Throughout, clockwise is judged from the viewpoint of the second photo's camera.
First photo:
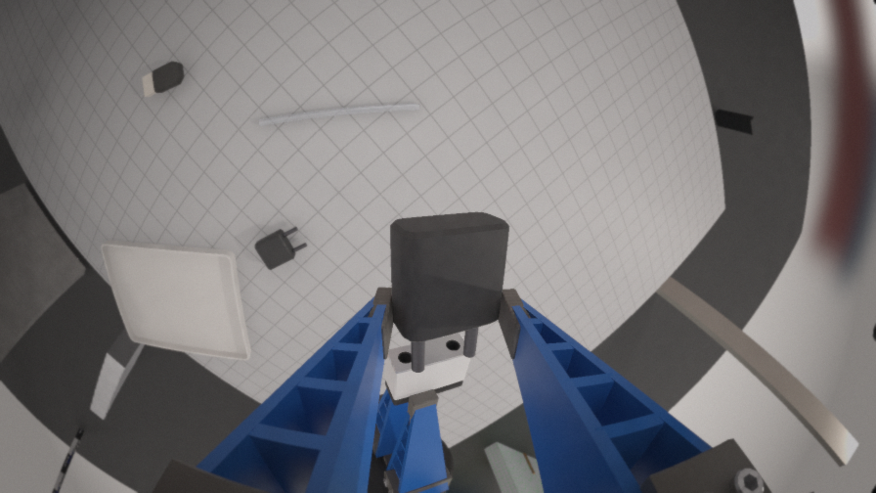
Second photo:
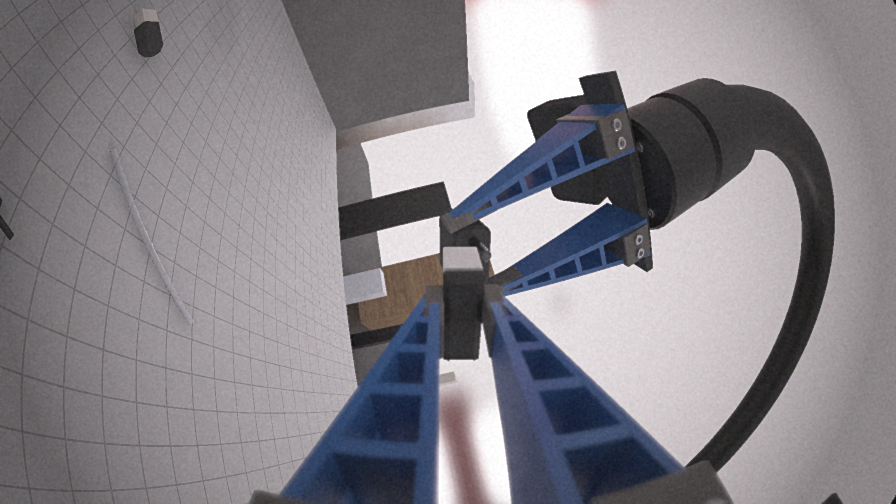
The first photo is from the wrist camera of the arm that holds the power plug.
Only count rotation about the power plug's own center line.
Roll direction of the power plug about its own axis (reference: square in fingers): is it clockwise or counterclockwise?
Clockwise
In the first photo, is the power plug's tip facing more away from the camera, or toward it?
Away
